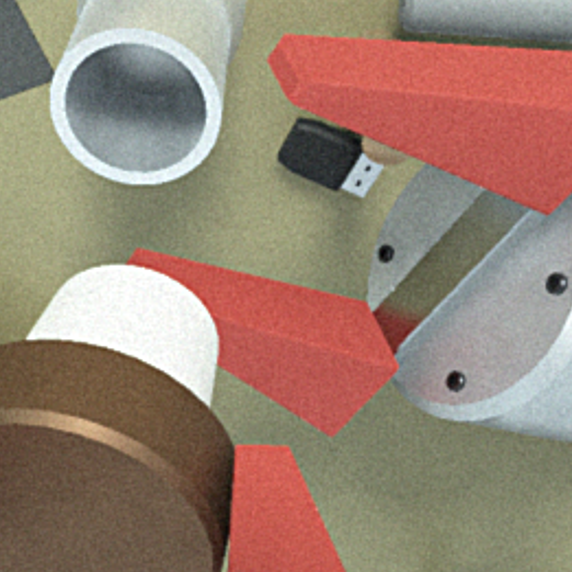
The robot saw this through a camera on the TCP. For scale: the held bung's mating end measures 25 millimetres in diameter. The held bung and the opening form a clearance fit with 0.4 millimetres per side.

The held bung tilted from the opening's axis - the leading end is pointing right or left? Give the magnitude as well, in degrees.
7° right
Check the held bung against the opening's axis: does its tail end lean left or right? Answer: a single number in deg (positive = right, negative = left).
-7
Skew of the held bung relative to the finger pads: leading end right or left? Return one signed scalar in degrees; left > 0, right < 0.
-7
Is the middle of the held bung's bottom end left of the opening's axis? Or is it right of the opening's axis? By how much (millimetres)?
7.3 mm right
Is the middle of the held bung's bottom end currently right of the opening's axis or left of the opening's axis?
Right
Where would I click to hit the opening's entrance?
(135, 110)
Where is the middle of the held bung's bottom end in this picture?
(133, 336)
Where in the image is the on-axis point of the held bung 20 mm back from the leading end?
(90, 447)
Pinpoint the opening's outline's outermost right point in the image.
(204, 128)
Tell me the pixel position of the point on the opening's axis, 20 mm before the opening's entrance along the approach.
(120, 167)
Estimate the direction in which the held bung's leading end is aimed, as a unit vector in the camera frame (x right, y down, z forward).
[0.15, -0.60, 0.78]
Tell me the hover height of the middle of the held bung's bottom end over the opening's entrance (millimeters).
62.5
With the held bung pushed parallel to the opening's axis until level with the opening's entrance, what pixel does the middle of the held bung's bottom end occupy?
(177, 112)
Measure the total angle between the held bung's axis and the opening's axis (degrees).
7
